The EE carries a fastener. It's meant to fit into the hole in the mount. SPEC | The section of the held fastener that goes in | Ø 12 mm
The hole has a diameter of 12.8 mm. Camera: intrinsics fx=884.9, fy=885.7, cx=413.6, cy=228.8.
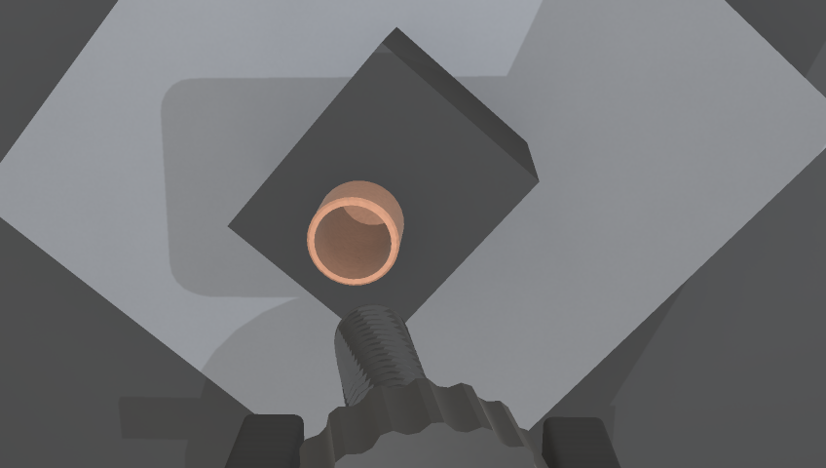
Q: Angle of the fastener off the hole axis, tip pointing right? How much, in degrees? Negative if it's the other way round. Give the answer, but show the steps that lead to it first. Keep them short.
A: Tip at (370, 337)
30 mm back along its center line: (397, 432)
If it were straight, that would be at (346, 436)
The difference has a component of 48.2 px right
At about 7.97 px/mm, that's 48.2 / 7.97 = 6.0 mm
Its tail end leans asin(6.0 / 30) = 12° that way, so its tip points left
Answer: -12
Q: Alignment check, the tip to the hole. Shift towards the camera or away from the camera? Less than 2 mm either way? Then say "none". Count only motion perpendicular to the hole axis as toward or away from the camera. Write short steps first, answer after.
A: Tip at (370, 337), hole at (352, 242)
Gap along the axis ≈ 10.2 mm
Pushed straight in, it lands at (377, 312)
Its miss has a component of 59.0 px away from the camera
Scale that way ≈ 5.61 px/mm
Offset = 59.0 / 5.61 = 10.5 mm
Answer: towards
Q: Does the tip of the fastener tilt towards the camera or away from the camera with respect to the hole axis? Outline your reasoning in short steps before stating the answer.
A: Tip at (370, 337)
30 mm back along its center line: (397, 432)
If it were straight, that would be at (346, 436)
The difference has a component of 15.5 px towards the camera
At about 7.06 px/mm, that's 15.5 / 7.06 = 2.2 mm
Its tail end leans asin(2.2 / 30) = 4° that way, so its tip points away from the camera
Answer: away
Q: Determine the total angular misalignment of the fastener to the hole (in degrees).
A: 12
